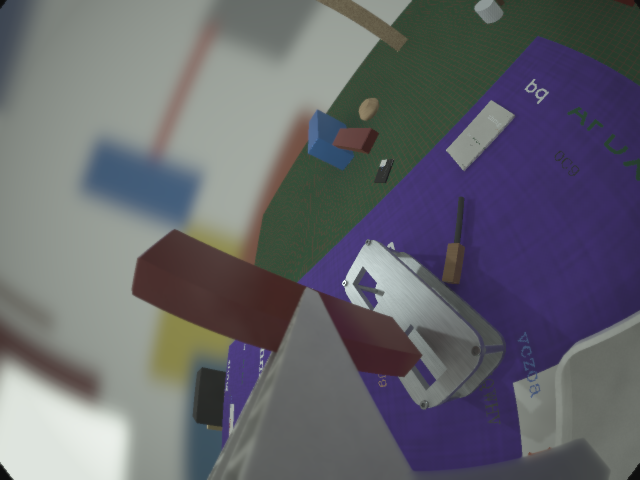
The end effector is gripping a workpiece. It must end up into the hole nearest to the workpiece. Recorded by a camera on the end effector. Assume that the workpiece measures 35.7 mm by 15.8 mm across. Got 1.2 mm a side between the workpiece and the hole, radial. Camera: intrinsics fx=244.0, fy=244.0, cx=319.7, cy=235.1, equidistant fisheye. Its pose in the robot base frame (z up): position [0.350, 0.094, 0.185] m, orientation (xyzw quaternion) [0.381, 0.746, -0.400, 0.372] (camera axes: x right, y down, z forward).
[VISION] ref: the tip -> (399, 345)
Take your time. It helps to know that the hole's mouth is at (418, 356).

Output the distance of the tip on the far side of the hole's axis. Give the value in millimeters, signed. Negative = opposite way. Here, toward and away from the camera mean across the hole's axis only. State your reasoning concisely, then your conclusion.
Tip at (399, 345), hole at (418, 356)
Gap along the axis ≈ 11.0 mm
Pushed straight in, it lands at (411, 346)
Its miss has a component of 7.5 px farther from the camera
Scale that way ≈ 1.33 px/mm
Offset = 7.5 / 1.33 = 5.6 mm
Answer: 5.6
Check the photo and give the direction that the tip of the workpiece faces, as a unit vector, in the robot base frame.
[0.06, 0.12, -0.99]
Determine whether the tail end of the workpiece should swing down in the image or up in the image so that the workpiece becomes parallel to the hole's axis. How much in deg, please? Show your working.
Tip at (399, 345)
50 mm back along its center line: (323, 325)
If it were straight, that would be at (323, 339)
The difference has a component of 13.7 px up in the image
At about 2.17 px/mm, that's 13.7 / 2.17 = 6.3 mm
Its tail end leans asin(6.3 / 50) = 7° that way, so its tip points down in the image
Answer: 7° down
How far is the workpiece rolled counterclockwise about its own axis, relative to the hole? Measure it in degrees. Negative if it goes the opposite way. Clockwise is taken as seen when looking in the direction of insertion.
4
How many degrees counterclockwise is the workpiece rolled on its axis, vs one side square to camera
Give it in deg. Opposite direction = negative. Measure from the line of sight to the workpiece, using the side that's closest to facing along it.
-31
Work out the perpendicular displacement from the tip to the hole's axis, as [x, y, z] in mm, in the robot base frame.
[0.4, 8.2, 0.0]
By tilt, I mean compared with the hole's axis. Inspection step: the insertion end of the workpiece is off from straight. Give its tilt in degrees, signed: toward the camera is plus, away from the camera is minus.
3°
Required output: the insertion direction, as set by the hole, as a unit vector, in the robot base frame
[0.00, 0.00, -1.00]
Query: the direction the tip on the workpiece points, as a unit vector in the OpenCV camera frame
[0.86, 0.41, 0.31]
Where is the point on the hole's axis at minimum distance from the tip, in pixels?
(406, 356)
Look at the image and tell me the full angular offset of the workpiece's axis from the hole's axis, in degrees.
8
